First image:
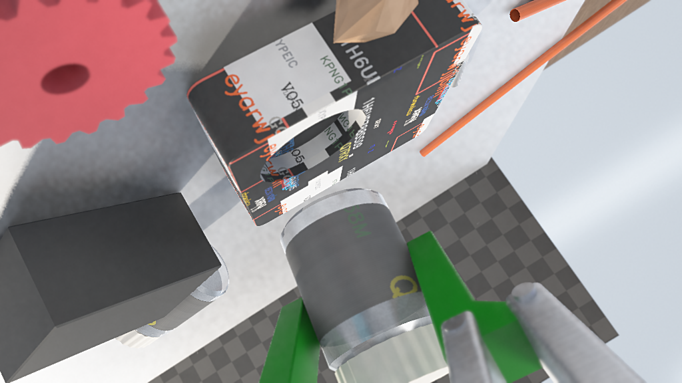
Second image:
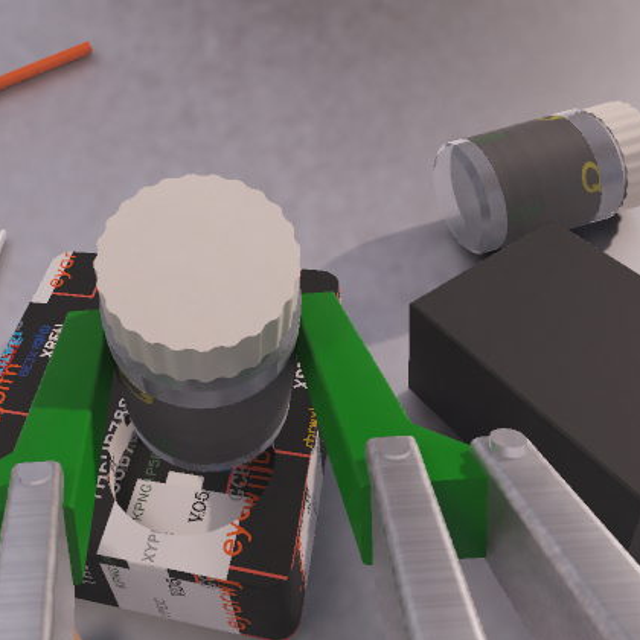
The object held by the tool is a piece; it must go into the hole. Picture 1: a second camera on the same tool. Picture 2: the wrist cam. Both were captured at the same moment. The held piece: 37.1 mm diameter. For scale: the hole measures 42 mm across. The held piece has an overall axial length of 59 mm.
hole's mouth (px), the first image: (314,147)
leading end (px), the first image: (330,216)
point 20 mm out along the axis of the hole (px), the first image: (345,195)
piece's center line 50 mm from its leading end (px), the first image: (393,359)
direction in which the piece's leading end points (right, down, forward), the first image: [-0.38, -0.82, 0.43]
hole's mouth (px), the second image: (189,453)
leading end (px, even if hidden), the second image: (207,392)
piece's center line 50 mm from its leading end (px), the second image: (198,282)
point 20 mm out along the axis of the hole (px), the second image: (176,404)
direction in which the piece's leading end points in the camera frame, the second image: [0.07, 0.60, 0.80]
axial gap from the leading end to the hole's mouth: 23.3 mm
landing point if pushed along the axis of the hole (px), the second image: (221,450)
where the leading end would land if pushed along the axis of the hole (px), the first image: (295,159)

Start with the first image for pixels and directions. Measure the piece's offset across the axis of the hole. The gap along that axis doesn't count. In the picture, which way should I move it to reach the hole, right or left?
right

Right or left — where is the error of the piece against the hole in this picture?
Left

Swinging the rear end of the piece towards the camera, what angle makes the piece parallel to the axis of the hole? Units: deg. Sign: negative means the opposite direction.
-14

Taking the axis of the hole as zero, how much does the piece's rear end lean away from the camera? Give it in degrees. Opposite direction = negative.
-14

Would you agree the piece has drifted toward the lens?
No

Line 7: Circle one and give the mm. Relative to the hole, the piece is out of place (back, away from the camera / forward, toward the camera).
Back, away from the camera, 0.7 mm

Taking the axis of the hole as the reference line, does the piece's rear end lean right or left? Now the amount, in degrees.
left, 7 degrees

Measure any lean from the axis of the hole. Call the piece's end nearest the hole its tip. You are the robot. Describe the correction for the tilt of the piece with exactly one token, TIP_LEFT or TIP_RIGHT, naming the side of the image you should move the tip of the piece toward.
TIP_LEFT

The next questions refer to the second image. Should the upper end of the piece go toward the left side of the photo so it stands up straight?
Yes

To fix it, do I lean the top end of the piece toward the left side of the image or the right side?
Left side

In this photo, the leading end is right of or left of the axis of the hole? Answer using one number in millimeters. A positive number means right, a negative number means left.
7.6

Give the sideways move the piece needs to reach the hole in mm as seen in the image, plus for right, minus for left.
-7.6 mm
